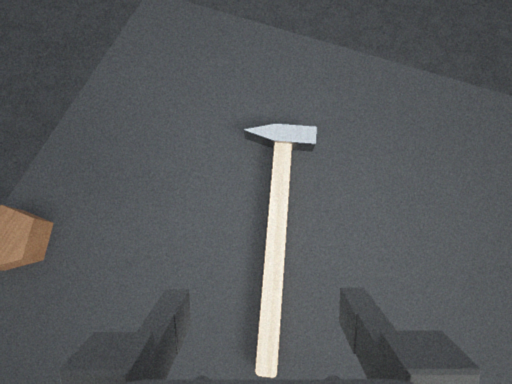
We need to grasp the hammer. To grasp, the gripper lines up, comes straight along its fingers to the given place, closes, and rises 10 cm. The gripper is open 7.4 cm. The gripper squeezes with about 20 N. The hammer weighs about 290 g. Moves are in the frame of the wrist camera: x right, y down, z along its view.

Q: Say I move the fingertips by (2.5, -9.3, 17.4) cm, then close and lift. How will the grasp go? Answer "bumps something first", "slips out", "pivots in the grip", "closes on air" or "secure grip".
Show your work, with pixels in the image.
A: Open fingertips: (248, 160) and (313, 159)
Their height above the table: 1.6 cm
Way in: clear.
The fingers overlap it by 0.4 cm from their tips.
Width at the pads: 2.0 cm
Once gripped, the pads press on it about 10° from head-on.
Weight: about 290 g
Center of mass: (284, 152)
The pads can hold that.
Answer: secure grip

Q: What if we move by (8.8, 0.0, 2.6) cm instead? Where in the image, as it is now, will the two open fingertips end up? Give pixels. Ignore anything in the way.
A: (348, 287) and (474, 286)

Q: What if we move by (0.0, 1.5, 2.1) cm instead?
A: (199, 316) and (328, 315)
